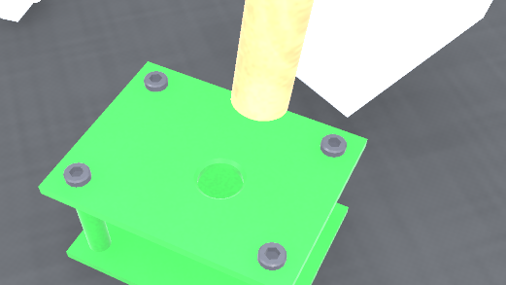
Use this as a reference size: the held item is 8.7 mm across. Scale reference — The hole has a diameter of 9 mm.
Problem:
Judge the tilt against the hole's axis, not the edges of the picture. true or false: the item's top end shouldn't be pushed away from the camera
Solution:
true
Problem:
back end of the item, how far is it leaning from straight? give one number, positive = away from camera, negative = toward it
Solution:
+5°
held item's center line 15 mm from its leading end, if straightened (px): (264, 15)
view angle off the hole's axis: 40 deg
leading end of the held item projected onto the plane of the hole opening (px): (253, 211)
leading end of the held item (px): (259, 104)
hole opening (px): (220, 178)
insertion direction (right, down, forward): [-0.01, 0.53, 0.85]
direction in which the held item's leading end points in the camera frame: [-0.13, 0.60, 0.79]
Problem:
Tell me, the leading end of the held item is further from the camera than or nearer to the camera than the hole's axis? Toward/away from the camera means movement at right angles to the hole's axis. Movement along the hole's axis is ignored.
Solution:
nearer
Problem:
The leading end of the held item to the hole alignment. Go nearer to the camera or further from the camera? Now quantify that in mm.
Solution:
further, 8 mm
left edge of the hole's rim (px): (197, 177)
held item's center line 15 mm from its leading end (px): (277, 10)
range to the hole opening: 11.6 cm
